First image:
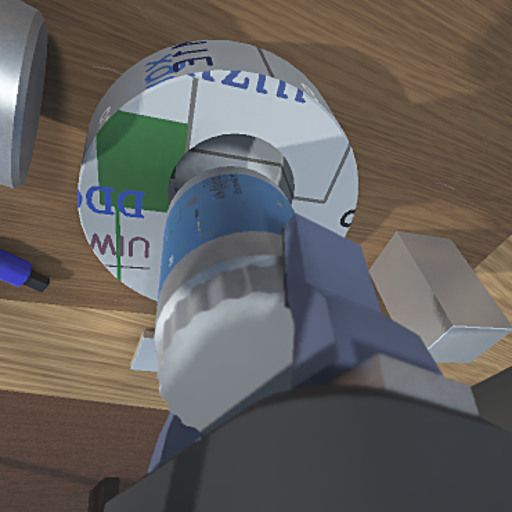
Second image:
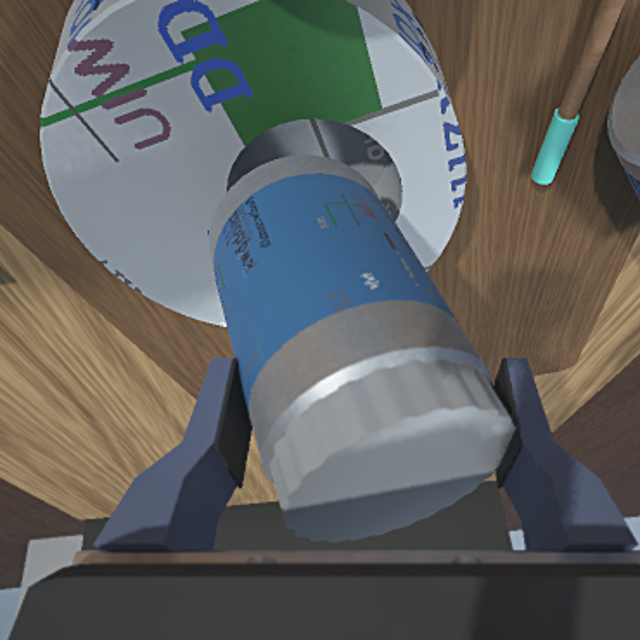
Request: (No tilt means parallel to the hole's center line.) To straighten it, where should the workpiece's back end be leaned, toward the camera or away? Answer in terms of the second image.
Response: It should be leaned away from the camera.
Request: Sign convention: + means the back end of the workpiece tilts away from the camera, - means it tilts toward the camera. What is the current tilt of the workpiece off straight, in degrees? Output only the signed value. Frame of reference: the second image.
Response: -9
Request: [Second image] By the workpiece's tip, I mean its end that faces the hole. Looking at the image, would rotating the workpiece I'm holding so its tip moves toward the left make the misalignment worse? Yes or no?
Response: Yes
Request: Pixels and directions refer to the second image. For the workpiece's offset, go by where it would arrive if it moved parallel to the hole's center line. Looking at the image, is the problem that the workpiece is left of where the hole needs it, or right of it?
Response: It's left of it.
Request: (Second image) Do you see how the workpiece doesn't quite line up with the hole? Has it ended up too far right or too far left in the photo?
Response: It's ended up too far left.
